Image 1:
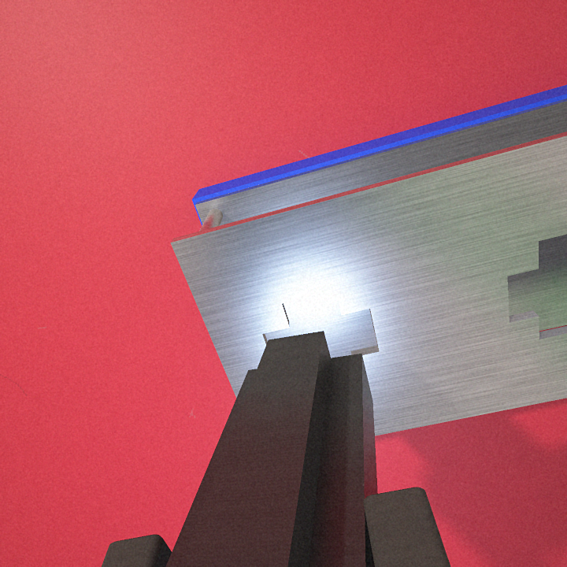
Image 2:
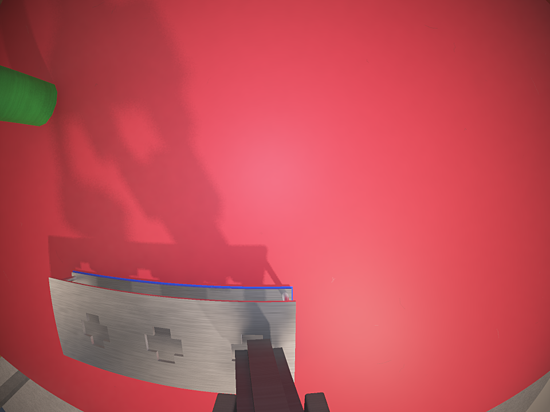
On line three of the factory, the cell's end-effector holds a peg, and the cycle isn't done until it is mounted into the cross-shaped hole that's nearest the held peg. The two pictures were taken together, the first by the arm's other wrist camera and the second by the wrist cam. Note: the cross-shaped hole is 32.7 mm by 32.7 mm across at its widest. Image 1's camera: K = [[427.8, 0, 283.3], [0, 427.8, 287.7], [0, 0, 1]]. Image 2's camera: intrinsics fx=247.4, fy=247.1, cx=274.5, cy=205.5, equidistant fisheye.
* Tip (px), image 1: (309, 385)
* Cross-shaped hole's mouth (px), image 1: (321, 342)
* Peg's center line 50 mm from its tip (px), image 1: (280, 553)
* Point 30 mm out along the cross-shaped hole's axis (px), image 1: (331, 414)
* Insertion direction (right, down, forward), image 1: [0.00, -0.46, 0.89]
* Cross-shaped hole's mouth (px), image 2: (252, 353)
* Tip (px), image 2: (259, 357)
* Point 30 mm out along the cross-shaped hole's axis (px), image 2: (249, 375)
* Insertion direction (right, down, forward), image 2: [-0.02, 0.07, 1.00]
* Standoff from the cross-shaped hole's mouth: 13.1 mm
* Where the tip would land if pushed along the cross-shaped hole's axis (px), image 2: (259, 349)
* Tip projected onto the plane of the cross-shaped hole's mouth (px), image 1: (307, 357)

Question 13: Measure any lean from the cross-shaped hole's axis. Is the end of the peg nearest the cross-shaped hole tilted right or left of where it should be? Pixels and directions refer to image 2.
left

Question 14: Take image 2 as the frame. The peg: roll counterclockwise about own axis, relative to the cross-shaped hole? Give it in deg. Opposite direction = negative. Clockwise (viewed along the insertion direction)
0.0

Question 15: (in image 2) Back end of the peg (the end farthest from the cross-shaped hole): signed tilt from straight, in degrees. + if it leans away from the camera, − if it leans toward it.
5.8°

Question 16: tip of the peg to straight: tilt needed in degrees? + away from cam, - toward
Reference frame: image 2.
+5.8°

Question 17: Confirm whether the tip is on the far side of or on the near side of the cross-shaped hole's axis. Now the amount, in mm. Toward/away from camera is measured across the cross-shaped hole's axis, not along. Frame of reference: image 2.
Near side, 4.7 mm

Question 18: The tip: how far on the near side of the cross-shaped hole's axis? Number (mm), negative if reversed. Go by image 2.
4.7
